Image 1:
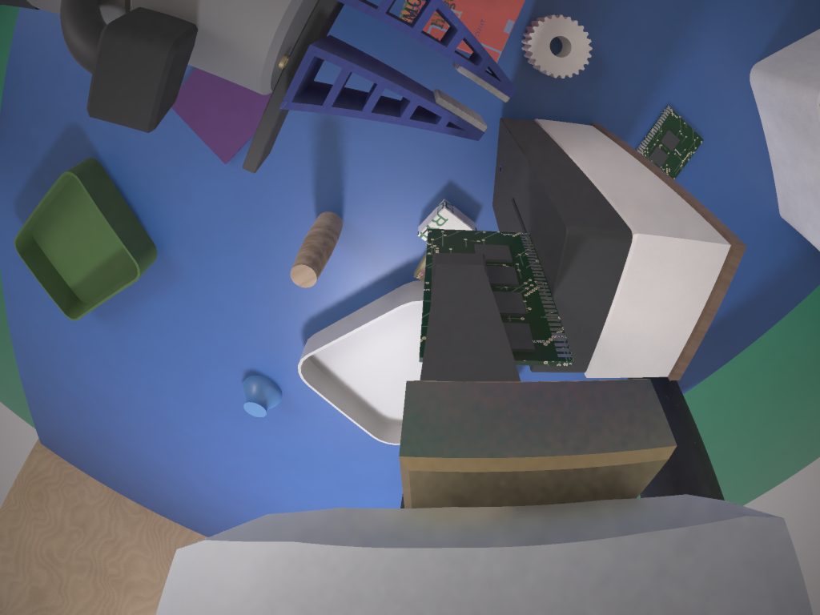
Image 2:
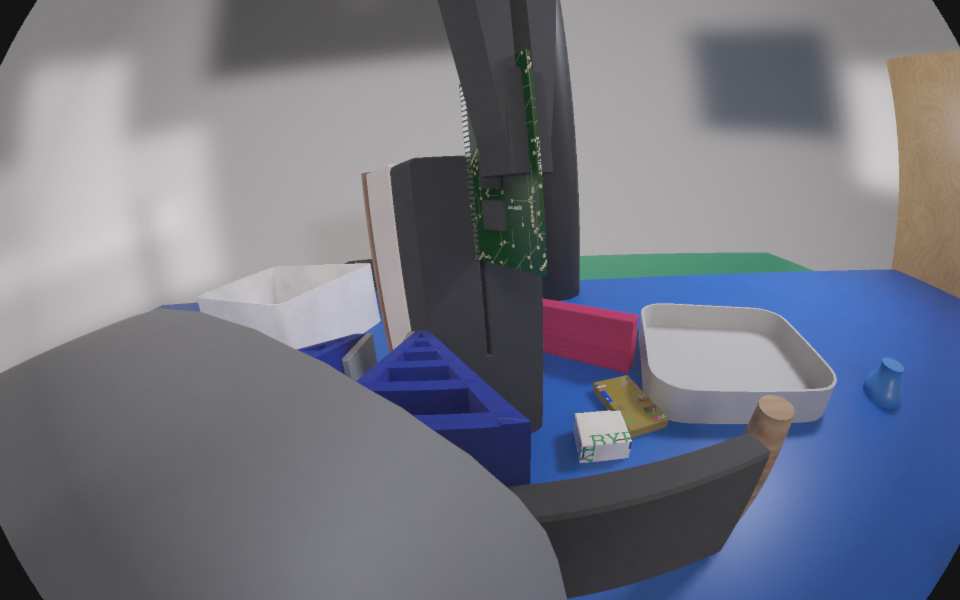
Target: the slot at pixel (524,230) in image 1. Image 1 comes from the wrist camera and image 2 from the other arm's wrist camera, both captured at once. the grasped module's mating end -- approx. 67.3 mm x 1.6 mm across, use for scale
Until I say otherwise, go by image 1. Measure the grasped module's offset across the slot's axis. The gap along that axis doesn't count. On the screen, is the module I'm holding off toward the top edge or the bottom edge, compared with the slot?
bottom
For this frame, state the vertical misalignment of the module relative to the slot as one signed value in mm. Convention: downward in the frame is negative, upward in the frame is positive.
-19.0 mm
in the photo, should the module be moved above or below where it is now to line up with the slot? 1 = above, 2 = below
1
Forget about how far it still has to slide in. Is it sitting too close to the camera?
Yes
